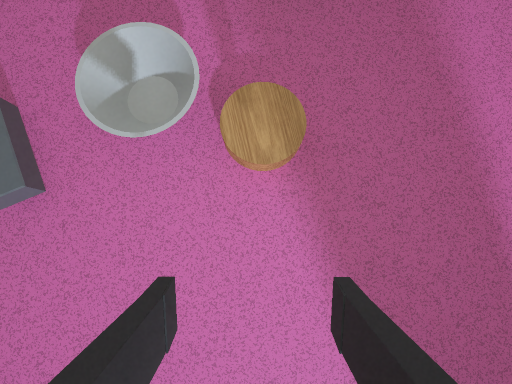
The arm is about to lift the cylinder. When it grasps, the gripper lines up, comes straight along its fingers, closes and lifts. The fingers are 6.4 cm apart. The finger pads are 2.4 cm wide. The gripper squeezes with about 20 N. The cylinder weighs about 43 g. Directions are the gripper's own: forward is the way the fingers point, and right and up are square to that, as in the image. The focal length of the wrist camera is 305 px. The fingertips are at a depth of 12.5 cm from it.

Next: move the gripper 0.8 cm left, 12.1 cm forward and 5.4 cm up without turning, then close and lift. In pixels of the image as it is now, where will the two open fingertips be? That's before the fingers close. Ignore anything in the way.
(203, 152) and (286, 152)

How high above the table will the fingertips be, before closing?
1.0 cm

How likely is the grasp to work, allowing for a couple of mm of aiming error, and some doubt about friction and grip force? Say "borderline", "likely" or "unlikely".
unlikely
